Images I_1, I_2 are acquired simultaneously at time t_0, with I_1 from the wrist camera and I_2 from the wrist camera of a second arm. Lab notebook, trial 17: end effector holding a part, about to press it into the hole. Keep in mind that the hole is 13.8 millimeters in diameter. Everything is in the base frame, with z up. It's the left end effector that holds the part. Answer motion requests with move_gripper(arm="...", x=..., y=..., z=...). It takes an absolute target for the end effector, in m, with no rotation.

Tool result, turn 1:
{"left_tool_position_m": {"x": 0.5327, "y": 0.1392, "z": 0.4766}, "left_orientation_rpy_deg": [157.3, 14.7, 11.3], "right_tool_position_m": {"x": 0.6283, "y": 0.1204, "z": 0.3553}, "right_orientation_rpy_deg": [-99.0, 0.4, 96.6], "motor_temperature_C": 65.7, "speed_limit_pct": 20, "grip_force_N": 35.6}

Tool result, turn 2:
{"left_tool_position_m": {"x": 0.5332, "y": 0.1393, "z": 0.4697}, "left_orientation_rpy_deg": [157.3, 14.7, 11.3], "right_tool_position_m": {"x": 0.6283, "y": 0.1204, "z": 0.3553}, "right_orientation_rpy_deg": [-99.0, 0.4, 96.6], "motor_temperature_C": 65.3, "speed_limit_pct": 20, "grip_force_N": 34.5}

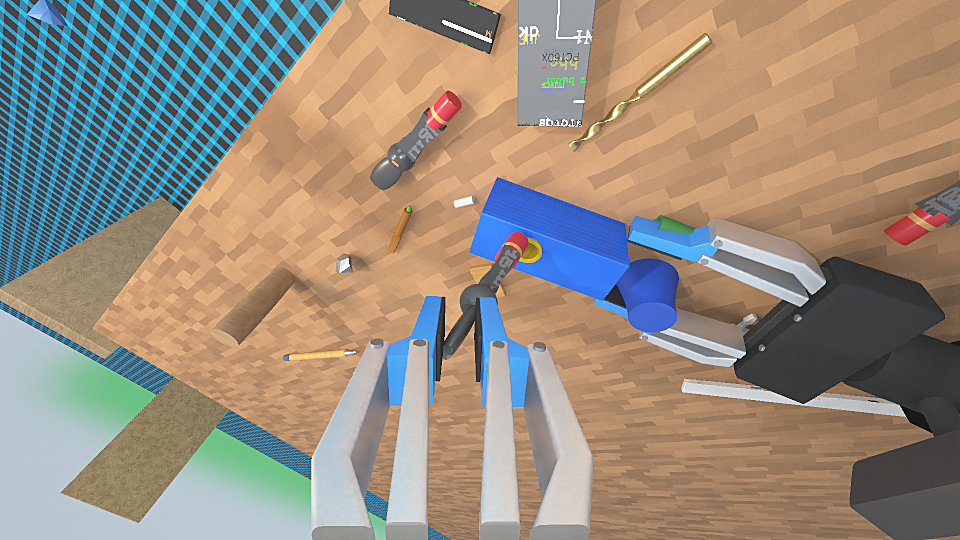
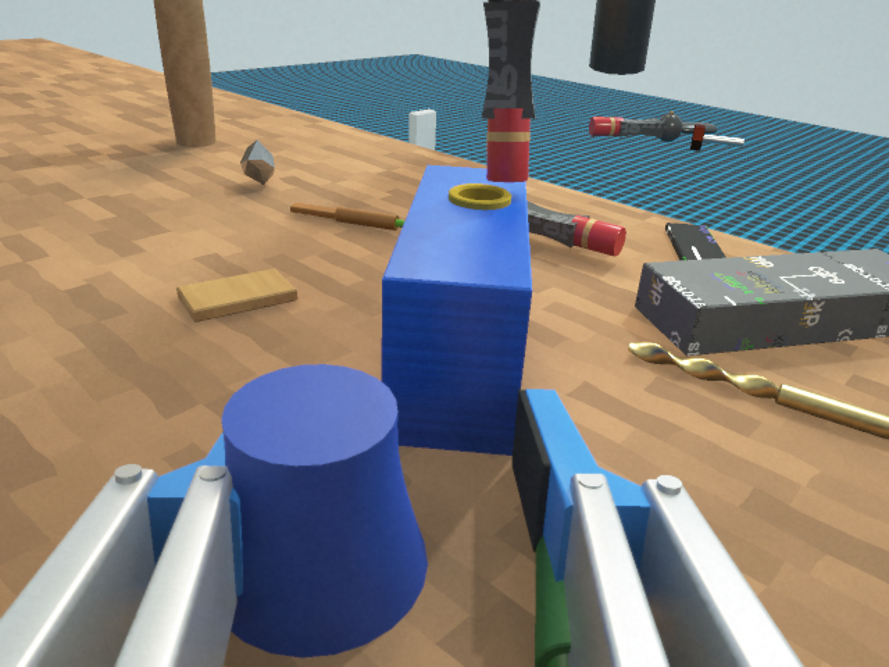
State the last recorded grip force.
34.5 N
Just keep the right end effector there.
move_gripper(arm="right", x=0.6283, y=0.1204, z=0.3553)
